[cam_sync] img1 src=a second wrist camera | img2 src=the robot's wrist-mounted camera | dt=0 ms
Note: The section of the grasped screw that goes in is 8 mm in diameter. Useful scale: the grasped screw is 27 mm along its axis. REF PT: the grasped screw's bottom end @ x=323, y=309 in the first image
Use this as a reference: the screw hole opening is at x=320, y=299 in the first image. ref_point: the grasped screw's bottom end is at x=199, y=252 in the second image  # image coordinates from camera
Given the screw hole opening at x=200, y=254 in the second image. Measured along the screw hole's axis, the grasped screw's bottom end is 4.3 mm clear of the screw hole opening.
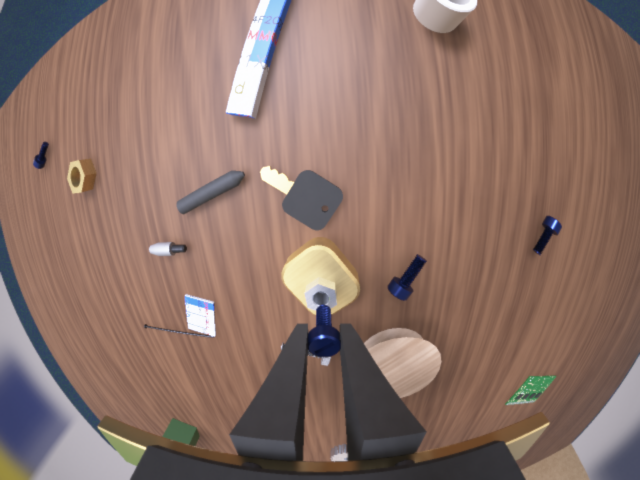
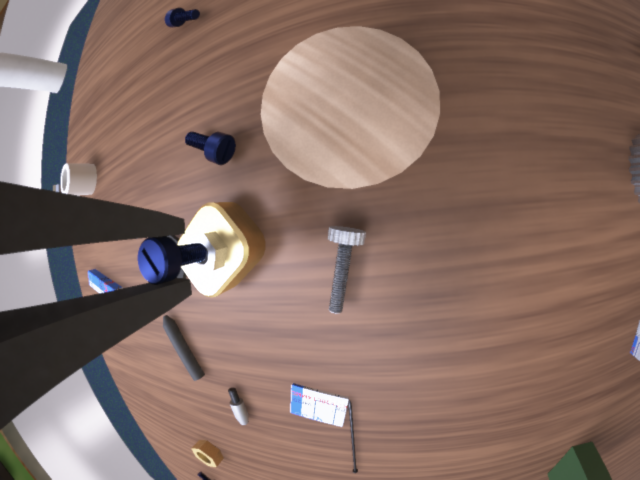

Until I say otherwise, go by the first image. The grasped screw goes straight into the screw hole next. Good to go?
No. Swing the grasped screw's back end 4° left and 6° toward the camera, pivoting on its tip. Move the grasped screw 2.0 mm left and 3.9 mm toward the camera. Then slide it straight in.
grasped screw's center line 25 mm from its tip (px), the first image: x=324, y=344
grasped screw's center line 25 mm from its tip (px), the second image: x=154, y=260
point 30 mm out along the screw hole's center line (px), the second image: x=143, y=270
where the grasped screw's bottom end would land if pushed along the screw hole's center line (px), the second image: x=206, y=250
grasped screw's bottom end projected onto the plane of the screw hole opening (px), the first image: x=323, y=305
